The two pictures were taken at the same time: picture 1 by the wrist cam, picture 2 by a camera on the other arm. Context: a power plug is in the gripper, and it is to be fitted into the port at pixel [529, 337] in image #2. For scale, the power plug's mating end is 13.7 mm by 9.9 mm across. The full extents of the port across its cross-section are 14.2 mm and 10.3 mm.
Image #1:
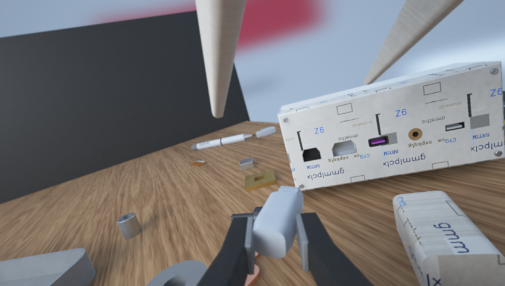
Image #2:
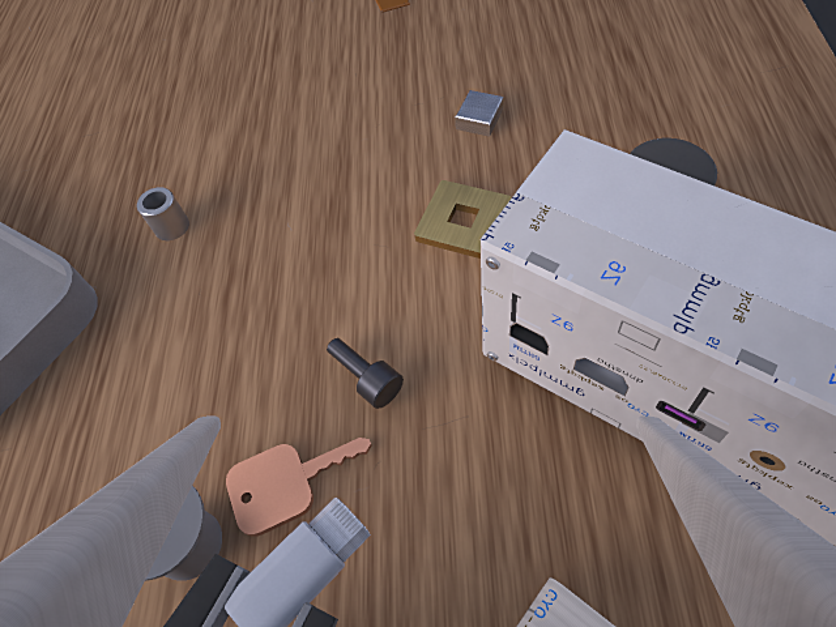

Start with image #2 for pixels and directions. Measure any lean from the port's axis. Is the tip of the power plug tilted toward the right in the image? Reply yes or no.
yes
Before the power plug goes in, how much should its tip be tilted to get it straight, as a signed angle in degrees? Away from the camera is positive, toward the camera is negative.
+2.4°
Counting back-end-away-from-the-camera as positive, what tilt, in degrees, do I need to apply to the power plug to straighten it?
-2.4 degrees
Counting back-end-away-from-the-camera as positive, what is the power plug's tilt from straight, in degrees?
2.4 degrees
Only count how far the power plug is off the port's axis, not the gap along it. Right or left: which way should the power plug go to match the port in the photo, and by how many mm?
Right, 13.4 mm
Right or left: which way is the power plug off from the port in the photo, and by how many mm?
Left, 13.4 mm
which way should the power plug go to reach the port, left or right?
right
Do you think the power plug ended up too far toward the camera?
Yes
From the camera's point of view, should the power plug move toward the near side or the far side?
Toward the far side.
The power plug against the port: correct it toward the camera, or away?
away
